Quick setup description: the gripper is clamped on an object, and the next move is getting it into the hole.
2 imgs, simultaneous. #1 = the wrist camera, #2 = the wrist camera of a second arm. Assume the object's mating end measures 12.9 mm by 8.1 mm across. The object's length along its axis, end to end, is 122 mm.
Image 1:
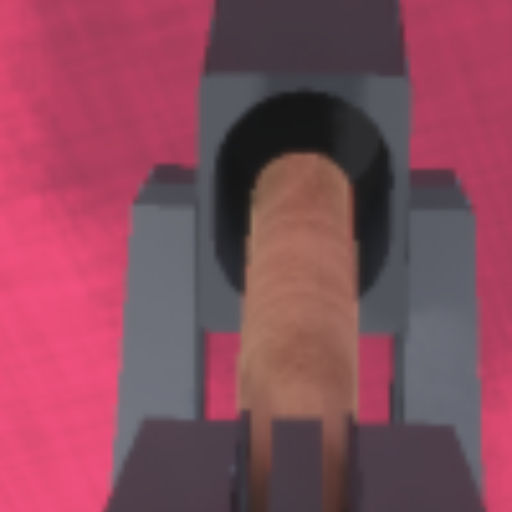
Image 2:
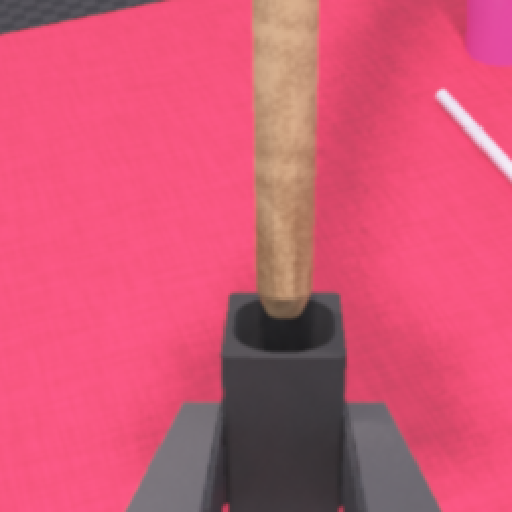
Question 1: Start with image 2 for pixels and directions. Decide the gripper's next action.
It's lined up and straight, so slide it straight in.

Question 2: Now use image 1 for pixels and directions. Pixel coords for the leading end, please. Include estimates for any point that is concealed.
x=302, y=216

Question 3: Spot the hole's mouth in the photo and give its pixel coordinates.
x=302, y=206

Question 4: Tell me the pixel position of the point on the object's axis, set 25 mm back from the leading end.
x=300, y=316

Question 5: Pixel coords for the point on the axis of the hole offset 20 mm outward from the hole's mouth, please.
x=300, y=283

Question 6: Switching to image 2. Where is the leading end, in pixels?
x=284, y=306

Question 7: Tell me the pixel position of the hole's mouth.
x=284, y=323

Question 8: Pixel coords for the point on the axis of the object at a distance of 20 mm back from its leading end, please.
x=284, y=169

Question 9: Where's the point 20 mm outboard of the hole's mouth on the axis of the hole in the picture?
x=284, y=188

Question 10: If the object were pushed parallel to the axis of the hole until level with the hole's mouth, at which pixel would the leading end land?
x=284, y=323

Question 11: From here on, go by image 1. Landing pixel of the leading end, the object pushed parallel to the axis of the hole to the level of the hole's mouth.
x=302, y=206

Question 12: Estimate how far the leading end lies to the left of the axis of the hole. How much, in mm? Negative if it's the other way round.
0.0
